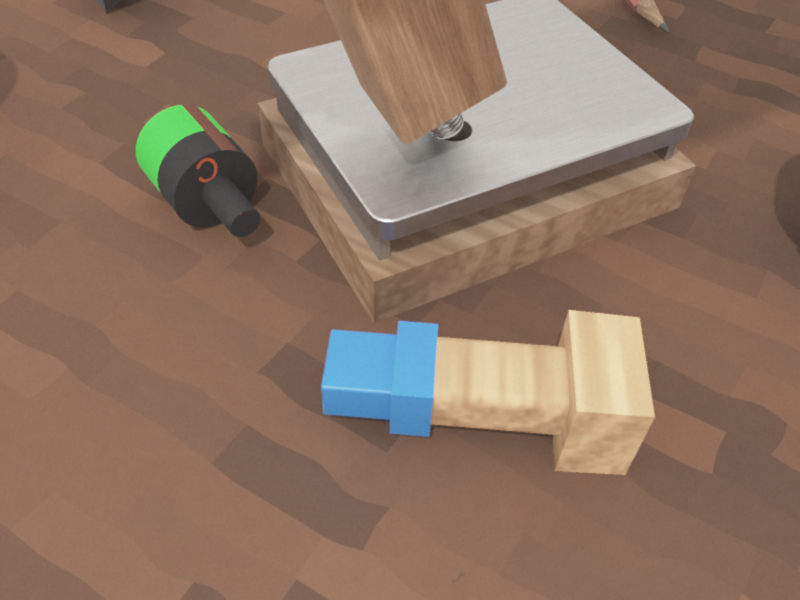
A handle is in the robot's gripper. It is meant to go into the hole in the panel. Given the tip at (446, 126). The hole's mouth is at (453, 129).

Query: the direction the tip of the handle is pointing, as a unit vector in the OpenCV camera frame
[0.29, 0.50, 0.82]

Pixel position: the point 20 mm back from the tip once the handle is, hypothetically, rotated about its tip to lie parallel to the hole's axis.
(452, 60)

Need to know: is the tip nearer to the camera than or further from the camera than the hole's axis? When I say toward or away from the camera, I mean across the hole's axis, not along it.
Nearer

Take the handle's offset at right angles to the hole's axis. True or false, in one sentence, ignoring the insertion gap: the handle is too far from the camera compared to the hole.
False, it is not too far from the camera.

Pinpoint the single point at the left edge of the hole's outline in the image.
(434, 127)

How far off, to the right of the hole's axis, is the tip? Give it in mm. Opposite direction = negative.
-2.0

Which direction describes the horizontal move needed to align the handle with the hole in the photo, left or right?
Right

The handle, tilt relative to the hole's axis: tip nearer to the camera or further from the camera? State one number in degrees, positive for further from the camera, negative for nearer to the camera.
11

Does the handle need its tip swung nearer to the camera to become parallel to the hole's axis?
Yes

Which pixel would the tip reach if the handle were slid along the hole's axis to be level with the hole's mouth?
(445, 131)
